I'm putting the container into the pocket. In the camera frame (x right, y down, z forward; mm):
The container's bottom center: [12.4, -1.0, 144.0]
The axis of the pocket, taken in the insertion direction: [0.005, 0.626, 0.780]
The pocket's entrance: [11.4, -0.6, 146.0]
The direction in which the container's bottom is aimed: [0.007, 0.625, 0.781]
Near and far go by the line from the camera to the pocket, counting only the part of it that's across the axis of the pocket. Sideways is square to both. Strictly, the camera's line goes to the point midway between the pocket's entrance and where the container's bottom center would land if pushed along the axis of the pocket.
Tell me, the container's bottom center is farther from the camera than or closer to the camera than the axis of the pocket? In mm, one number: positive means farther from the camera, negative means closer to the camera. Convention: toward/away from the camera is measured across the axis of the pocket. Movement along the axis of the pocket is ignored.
-1
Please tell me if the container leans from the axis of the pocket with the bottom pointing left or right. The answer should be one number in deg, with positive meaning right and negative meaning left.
+0.1
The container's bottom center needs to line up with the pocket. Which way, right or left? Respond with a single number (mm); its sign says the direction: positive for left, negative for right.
+1
